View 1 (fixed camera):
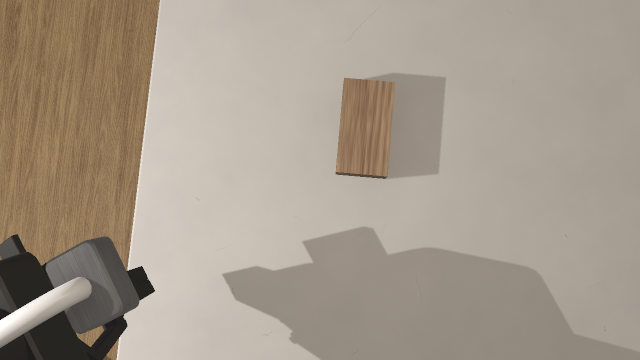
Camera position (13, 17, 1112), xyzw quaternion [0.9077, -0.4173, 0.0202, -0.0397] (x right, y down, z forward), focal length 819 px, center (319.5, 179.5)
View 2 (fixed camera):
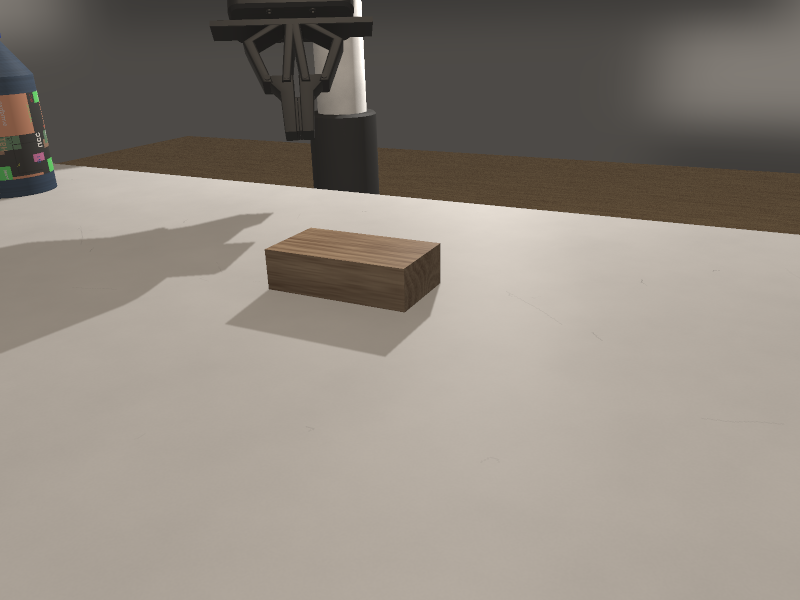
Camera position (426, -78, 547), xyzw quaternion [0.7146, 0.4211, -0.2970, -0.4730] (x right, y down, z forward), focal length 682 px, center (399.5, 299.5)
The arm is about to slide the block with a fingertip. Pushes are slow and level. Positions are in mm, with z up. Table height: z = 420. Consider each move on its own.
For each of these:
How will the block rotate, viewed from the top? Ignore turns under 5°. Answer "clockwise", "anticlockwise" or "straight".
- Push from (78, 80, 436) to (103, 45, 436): anticlockwise
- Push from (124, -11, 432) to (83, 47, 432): clockwise
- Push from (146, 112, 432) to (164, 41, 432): clockwise
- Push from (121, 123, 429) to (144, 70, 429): clockwise
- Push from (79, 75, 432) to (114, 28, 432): anticlockwise
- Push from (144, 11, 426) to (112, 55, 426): clockwise
